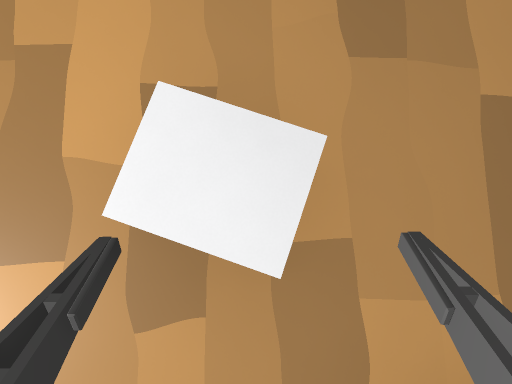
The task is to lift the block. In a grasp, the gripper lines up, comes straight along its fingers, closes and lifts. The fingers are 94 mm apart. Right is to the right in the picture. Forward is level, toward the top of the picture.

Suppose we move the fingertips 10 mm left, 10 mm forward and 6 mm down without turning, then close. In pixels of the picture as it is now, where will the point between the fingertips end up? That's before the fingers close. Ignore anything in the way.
[232, 212]

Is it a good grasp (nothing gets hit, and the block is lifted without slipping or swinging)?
Yes.

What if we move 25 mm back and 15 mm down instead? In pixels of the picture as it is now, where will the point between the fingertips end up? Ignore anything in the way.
[259, 311]

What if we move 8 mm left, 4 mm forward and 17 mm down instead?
[238, 231]

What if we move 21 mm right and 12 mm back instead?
[323, 278]

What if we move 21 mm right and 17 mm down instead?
[312, 242]

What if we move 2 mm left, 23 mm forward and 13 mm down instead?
[253, 181]
